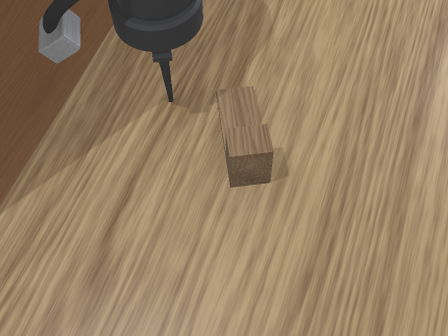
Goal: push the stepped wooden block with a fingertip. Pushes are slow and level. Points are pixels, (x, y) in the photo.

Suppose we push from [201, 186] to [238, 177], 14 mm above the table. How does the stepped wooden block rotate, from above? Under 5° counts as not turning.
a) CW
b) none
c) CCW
c
